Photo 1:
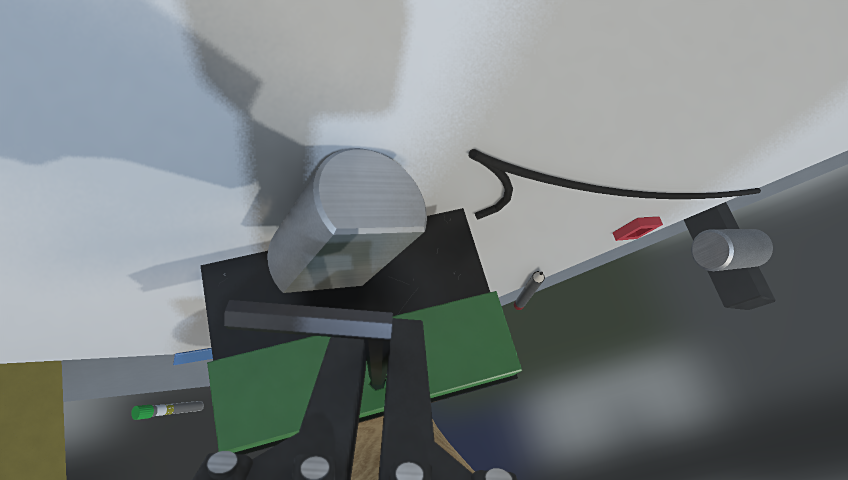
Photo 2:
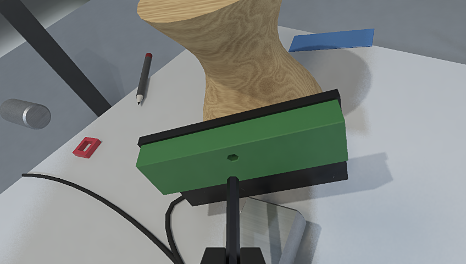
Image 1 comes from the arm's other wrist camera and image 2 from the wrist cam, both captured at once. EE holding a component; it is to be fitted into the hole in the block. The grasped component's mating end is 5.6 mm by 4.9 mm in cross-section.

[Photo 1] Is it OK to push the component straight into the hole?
No. Twist the component 19 deg counterclockwise, as seen from its back end. Then guide it straight in.
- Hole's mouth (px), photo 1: [377, 381]
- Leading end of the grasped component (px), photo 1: [377, 377]
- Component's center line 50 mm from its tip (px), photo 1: [377, 351]
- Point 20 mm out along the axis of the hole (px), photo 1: [377, 374]
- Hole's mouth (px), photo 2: [232, 158]
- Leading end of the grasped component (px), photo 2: [232, 178]
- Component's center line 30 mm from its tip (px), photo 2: [232, 241]
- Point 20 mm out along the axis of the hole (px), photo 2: [232, 193]
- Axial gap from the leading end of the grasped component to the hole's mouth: 12.3 mm
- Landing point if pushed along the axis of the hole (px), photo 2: [232, 158]
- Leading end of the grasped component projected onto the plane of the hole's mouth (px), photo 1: [377, 381]
